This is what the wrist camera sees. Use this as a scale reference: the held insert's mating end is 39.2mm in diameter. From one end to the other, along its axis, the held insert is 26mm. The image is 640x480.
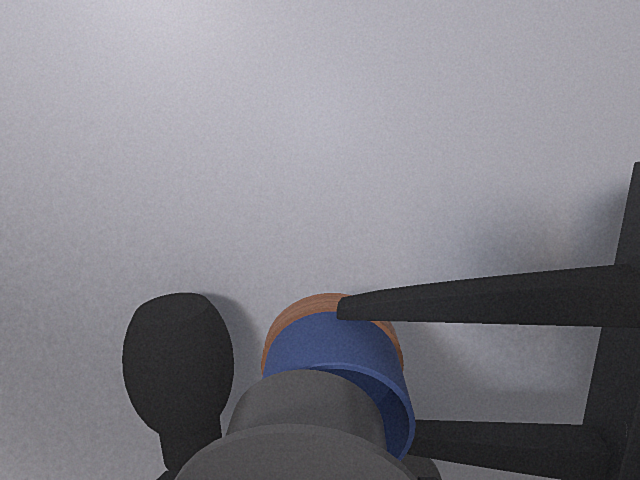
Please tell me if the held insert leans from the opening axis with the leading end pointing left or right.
right
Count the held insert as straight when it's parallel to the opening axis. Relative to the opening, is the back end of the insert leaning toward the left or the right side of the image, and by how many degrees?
Toward the left side, 2 degrees
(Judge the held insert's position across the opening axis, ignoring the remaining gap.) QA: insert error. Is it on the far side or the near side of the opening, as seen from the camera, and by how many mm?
Near side, 3.3 mm
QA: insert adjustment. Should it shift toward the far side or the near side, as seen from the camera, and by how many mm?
Far side, 3.3 mm
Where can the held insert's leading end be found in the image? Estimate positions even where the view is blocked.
(307, 433)
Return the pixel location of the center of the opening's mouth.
(334, 430)
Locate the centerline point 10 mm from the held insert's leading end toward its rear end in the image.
(304, 467)
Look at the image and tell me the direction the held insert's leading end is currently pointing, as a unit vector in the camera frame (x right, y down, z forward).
[0.04, -0.34, 0.94]
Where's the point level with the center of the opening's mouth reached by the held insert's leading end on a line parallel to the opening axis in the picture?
(307, 420)
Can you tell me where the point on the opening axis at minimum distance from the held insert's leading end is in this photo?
(334, 443)
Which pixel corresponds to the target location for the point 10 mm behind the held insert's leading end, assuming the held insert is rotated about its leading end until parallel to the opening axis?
(305, 467)
